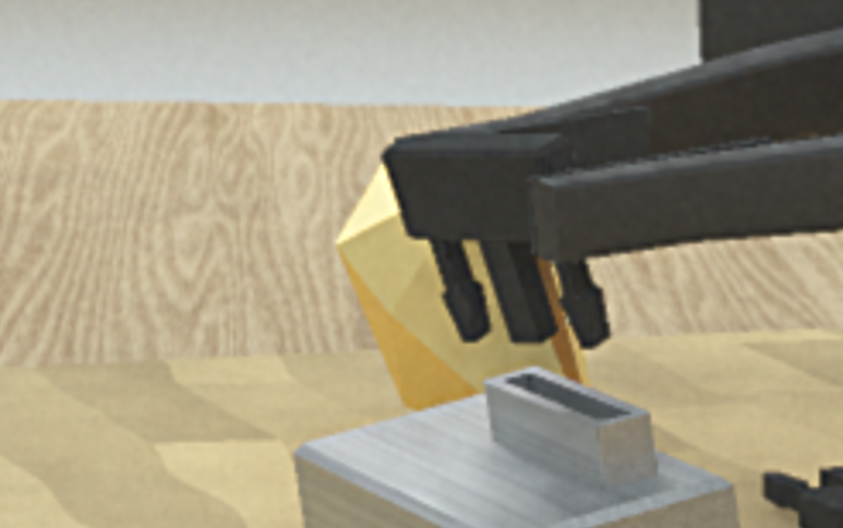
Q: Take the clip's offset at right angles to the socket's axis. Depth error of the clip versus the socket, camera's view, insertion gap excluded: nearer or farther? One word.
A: farther
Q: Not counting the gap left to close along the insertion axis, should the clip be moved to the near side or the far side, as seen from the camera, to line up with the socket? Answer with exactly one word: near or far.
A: near
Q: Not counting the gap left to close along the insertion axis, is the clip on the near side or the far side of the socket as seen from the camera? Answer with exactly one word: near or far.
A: far
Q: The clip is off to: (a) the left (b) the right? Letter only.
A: a
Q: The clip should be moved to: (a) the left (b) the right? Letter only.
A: b
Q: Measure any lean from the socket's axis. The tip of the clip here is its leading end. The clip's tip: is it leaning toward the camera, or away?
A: away
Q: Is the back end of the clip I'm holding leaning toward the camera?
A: Yes.
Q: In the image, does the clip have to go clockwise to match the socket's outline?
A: Yes.
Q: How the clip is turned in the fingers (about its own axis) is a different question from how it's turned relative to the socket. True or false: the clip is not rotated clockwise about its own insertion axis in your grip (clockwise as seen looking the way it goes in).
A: True
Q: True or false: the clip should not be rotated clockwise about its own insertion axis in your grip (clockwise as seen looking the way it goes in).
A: False
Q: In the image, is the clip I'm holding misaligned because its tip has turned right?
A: Yes
